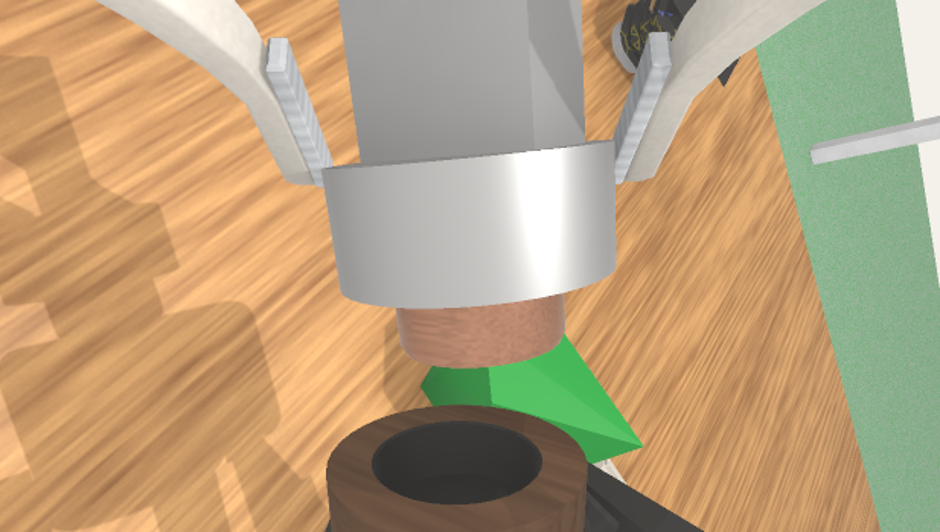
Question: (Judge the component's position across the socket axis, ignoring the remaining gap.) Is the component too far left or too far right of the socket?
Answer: right
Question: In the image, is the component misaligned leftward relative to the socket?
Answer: No
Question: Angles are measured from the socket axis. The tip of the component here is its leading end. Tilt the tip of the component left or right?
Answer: Left
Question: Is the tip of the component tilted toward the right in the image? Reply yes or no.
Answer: yes
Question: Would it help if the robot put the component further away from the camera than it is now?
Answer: No
